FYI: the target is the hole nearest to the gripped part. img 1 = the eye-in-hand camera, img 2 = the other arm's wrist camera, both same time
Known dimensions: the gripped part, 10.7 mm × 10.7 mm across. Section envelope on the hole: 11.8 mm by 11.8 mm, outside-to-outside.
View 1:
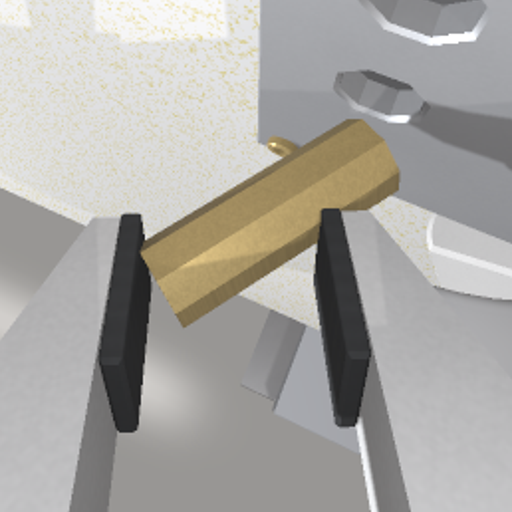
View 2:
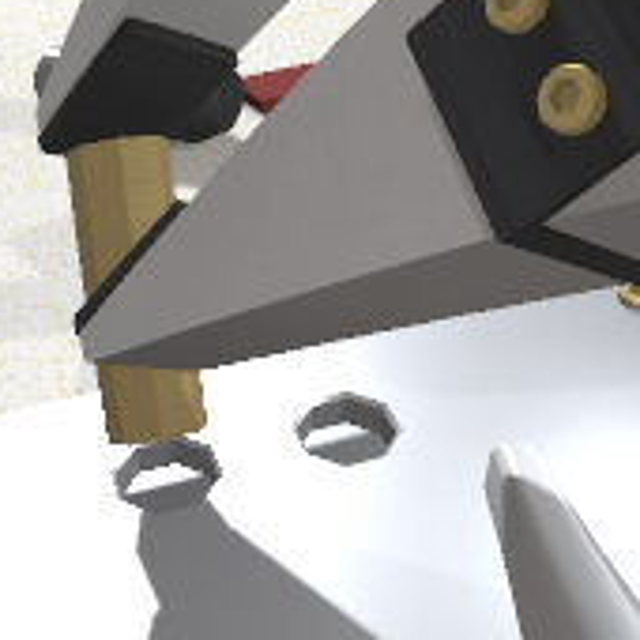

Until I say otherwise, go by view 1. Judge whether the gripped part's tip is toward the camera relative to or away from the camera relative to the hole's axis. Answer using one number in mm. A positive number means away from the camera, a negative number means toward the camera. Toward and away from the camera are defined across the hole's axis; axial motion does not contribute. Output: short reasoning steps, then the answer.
View 1: leading end at (372,154), hole at (379,97)
View 2: leading end at (158,434), hole at (165,471)
Let g be the gap along the axis, d the offset away from view 1's camera, and s the offset to the right in view 1
s ≈ 1.8 mm
In view 1 it looks 7.4 mm out along the axis: 0.9 g + 0.44 d = 7.4
In view 2 it looks -0.3 mm across the axis (right is positive): -0.98 d + 0.19 s = -0.3
Solving: g = 7.9 mm, d = 0.7 mm
=> +0.7
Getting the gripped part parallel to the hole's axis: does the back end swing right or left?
right
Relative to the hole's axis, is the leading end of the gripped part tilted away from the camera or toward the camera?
away
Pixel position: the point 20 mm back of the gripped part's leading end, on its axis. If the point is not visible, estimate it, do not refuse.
(246,232)
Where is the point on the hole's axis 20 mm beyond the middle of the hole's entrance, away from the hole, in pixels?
(328,230)
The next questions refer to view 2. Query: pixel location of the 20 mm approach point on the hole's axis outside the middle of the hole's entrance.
(148,339)
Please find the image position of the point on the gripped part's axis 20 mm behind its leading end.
(131,258)
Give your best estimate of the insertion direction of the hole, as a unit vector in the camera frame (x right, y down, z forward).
[-0.03, 0.69, 0.72]
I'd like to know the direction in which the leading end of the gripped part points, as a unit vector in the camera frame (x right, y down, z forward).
[0.13, 0.97, 0.23]
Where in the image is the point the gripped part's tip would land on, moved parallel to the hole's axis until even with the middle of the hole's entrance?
(165,483)
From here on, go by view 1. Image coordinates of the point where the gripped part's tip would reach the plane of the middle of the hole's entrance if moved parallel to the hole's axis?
(391,103)
